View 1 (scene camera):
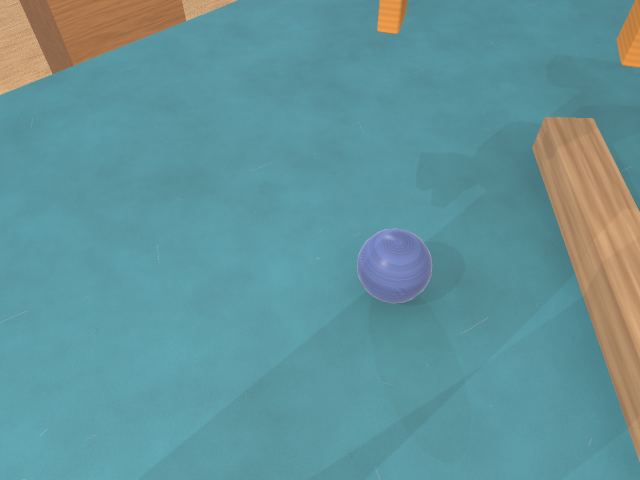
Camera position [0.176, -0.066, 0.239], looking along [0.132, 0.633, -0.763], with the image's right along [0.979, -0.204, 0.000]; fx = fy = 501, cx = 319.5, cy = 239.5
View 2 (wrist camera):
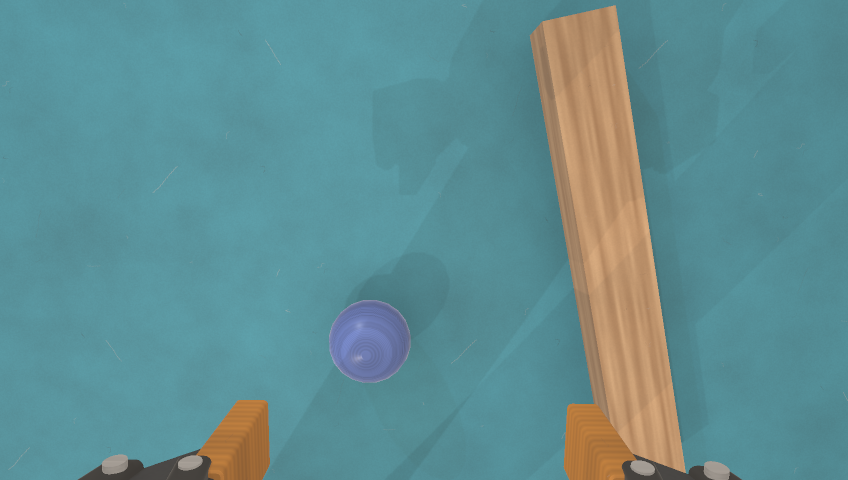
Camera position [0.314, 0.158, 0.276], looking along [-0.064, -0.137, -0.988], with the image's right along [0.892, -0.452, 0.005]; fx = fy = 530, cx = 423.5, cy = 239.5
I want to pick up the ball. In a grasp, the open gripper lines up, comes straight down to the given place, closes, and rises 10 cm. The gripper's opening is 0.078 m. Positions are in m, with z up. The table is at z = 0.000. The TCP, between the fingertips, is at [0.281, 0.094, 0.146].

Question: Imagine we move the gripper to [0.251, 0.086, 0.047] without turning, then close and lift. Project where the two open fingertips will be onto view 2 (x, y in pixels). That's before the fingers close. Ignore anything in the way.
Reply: [283, 366] and [455, 368]

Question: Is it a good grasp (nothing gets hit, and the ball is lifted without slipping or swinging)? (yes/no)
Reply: no

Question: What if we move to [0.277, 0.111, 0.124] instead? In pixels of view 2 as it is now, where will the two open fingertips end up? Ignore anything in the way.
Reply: [251, 355] and [511, 359]

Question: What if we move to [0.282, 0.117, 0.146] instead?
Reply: [228, 358] and [531, 362]

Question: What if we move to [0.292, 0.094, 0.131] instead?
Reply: [317, 391] and [587, 394]

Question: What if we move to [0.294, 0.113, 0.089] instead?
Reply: [321, 295] and [535, 298]

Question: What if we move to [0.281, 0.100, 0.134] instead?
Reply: [271, 396] and [545, 399]

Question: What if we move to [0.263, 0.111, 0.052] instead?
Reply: [277, 309] and [456, 312]
